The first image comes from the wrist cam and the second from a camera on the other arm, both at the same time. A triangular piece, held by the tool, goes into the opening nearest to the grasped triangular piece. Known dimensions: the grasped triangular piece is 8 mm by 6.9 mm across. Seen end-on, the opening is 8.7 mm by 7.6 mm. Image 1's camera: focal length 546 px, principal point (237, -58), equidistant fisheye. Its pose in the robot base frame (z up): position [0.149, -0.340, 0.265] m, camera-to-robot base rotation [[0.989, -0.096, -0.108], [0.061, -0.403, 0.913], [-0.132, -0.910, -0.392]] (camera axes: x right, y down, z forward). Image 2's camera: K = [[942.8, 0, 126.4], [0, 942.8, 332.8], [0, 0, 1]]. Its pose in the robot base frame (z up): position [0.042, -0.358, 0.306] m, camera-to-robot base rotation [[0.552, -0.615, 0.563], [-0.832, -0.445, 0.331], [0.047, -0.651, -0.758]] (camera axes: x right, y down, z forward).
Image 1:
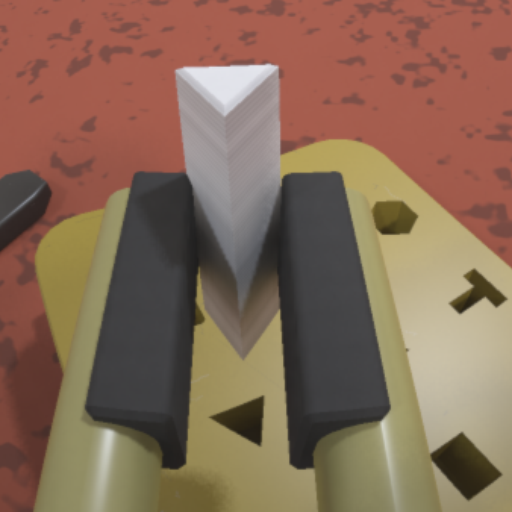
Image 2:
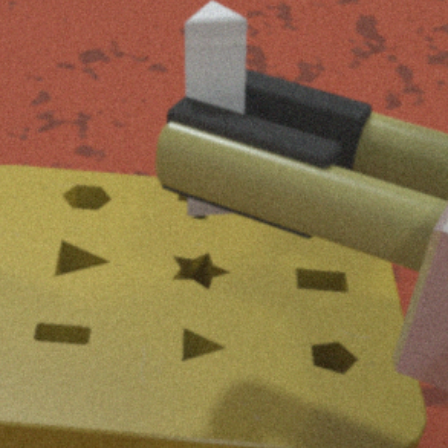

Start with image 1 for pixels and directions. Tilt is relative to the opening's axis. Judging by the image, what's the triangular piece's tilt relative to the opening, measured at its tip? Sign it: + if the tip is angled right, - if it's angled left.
2°
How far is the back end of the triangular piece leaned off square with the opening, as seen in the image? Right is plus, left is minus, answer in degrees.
-2°
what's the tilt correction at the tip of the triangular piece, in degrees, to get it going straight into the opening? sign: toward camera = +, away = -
-6°
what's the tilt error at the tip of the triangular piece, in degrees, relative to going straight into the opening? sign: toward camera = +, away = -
+6°
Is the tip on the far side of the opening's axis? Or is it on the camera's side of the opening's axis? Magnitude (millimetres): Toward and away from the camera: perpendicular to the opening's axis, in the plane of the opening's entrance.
0.6 mm to the far side
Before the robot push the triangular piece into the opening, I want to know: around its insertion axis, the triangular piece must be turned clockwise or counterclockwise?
Counterclockwise
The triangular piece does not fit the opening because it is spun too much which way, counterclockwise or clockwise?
clockwise
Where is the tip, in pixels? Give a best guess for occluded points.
(243, 327)
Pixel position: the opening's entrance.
(244, 419)
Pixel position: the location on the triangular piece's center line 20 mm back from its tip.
(232, 186)
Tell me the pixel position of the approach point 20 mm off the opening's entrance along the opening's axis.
(245, 363)
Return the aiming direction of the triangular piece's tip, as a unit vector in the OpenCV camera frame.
[0.05, 0.97, 0.24]
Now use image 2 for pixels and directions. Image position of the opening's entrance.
(197, 345)
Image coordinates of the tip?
(212, 208)
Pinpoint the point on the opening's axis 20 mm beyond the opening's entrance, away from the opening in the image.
(211, 250)
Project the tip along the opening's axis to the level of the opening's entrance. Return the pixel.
(193, 345)
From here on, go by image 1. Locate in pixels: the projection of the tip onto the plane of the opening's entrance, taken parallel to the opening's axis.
(242, 416)
